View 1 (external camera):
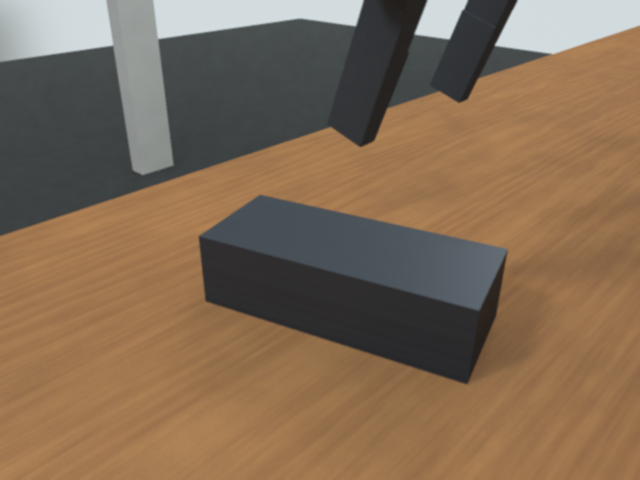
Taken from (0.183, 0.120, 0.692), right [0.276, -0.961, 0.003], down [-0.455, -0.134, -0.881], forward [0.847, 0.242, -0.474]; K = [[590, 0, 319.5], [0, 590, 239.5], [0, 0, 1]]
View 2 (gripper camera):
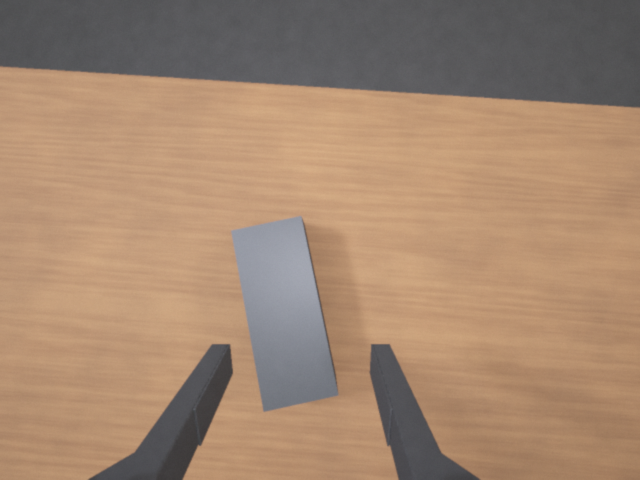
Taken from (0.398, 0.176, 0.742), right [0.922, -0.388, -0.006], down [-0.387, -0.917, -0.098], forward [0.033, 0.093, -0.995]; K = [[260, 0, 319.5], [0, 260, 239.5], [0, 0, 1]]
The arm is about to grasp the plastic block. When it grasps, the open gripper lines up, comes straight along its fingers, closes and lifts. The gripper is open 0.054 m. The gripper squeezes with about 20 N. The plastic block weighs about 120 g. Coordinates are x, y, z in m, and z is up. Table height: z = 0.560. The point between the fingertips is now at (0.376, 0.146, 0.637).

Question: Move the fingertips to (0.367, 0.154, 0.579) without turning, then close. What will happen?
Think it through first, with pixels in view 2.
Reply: Open fingertips: (244, 319) and (332, 319)
Their height above the table: 0.019 m
Way in: clear.
The fingers overlap it by 0.013 m from their tips.
Width at the pads: 0.046 m
Once gripped, the pads press on it about 10° from head-on.
Weight: about 120 g
Center of mass: (286, 306)
The pads can hold that.
Answer: It's held firmly, and lifts cleanly.

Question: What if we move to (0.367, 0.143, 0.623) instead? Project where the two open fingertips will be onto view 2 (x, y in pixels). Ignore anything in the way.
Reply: (224, 363) and (347, 363)

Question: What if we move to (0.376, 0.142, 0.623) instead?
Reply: (246, 356) and (368, 356)

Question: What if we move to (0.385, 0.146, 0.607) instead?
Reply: (268, 330) and (375, 330)
